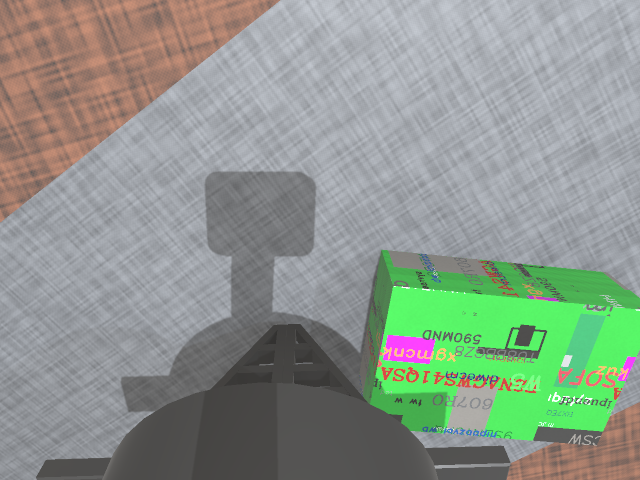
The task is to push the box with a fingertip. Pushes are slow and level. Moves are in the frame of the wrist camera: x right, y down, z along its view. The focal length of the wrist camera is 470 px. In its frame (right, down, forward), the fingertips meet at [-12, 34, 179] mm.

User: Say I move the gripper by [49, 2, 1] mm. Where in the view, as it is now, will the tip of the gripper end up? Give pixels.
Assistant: [415, 333]

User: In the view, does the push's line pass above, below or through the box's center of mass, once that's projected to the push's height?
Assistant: Through it

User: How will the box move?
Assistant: It slides along with almost no turn.

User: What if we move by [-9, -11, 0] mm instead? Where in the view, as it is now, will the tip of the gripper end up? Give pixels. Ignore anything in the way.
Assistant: [265, 301]

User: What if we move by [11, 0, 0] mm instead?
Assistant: [315, 329]
